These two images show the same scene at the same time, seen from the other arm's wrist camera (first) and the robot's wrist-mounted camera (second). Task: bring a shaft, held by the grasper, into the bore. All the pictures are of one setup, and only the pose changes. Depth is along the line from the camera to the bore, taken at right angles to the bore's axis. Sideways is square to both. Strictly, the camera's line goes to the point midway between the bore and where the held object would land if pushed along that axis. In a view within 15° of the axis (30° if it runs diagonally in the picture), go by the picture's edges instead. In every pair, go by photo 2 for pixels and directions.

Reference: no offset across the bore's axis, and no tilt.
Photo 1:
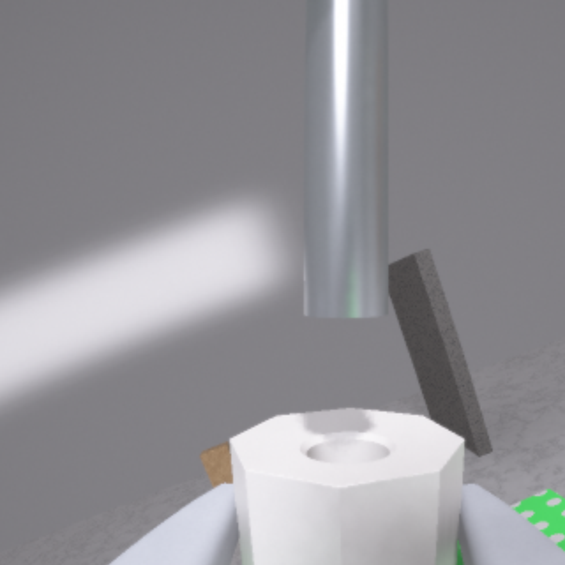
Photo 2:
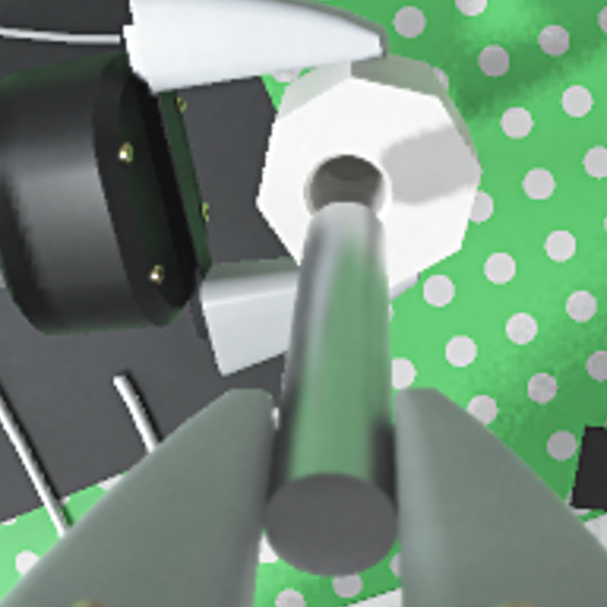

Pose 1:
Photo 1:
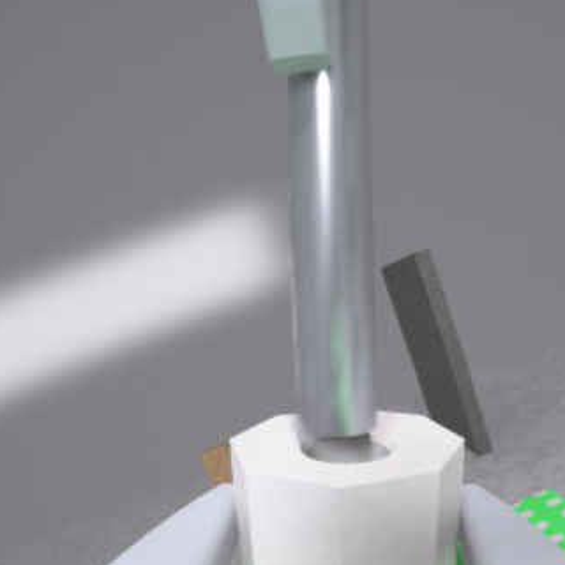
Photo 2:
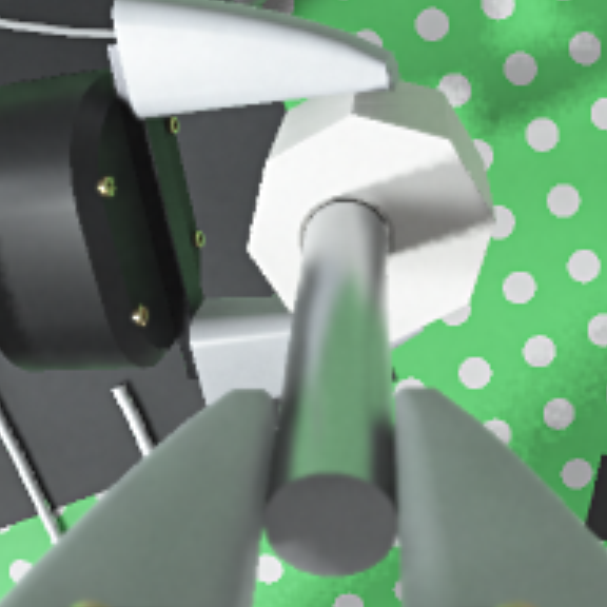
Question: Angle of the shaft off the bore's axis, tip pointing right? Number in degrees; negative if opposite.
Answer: -1.9
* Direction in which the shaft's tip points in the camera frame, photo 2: [-0.02, -0.42, 0.91]

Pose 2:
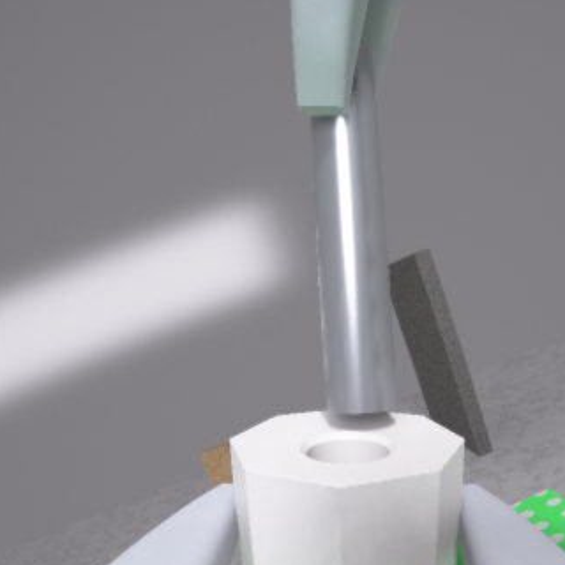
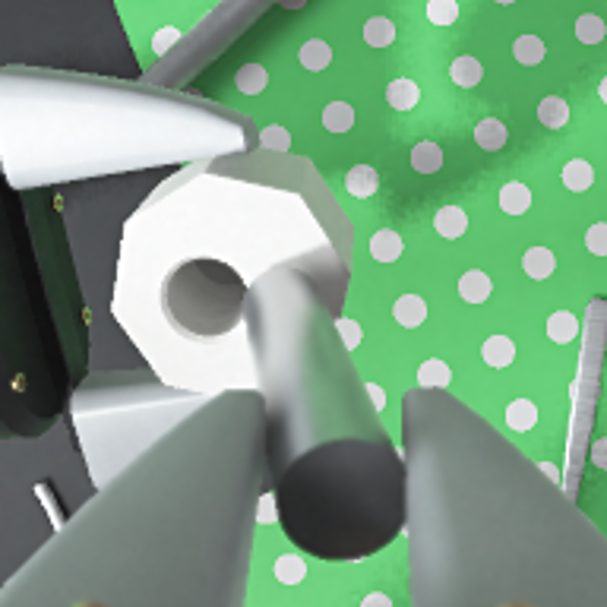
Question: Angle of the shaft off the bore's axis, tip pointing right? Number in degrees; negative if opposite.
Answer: -7.1
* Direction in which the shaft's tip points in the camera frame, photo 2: [-0.18, -0.23, 0.96]

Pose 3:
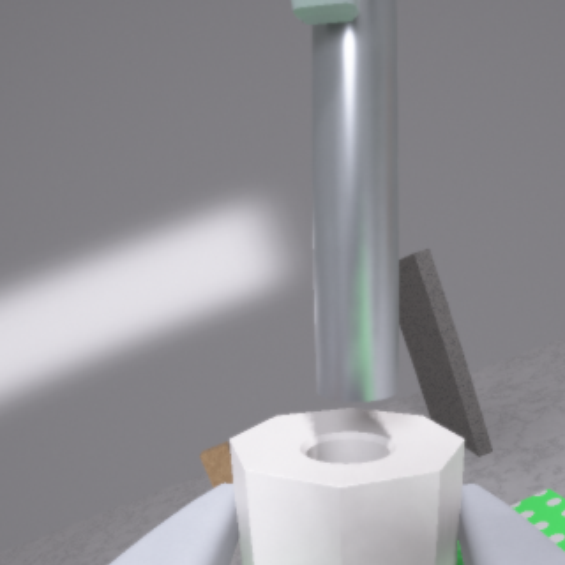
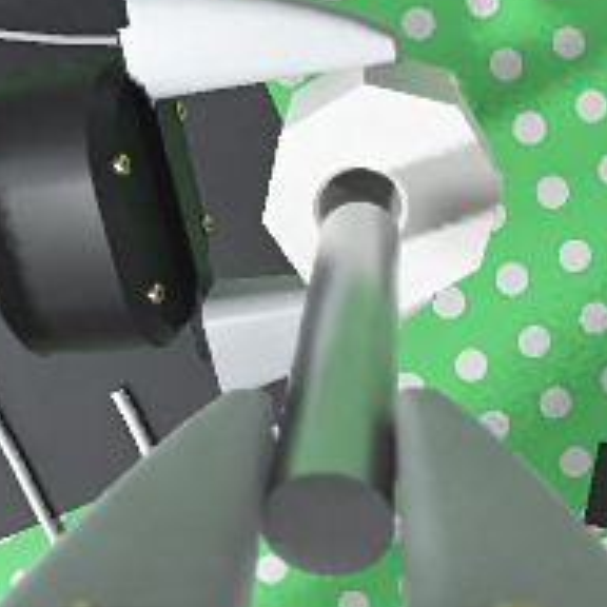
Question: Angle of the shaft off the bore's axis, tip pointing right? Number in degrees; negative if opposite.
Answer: 2.1
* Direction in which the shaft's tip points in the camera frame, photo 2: [0.02, -0.42, 0.91]

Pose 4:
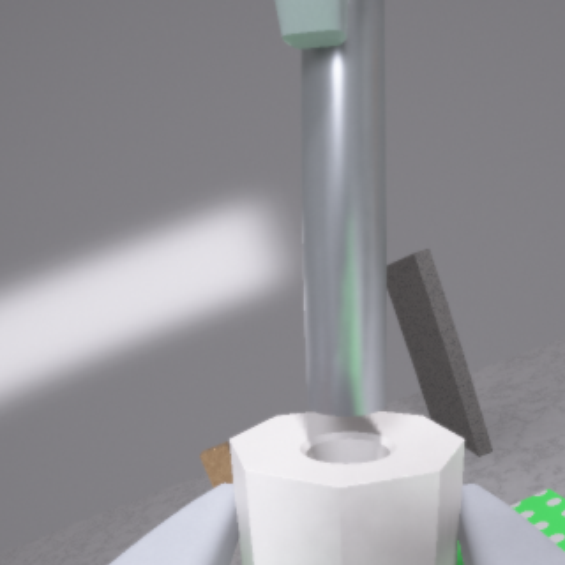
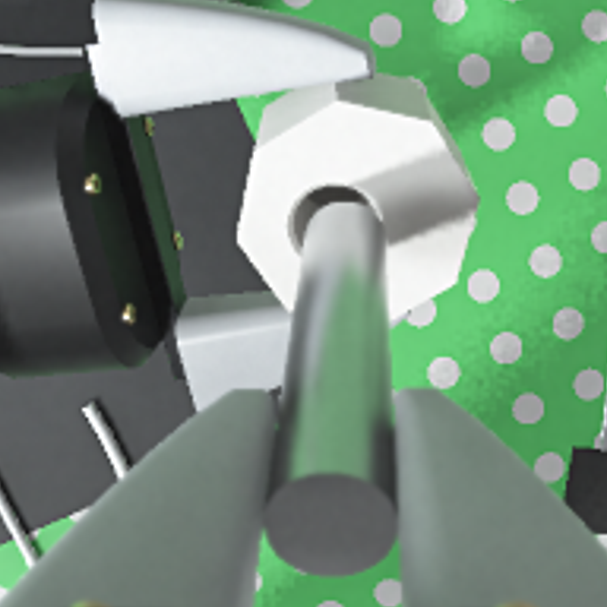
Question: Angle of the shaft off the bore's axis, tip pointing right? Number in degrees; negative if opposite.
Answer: 2.2
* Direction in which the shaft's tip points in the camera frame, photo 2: [-0.02, -0.42, 0.91]
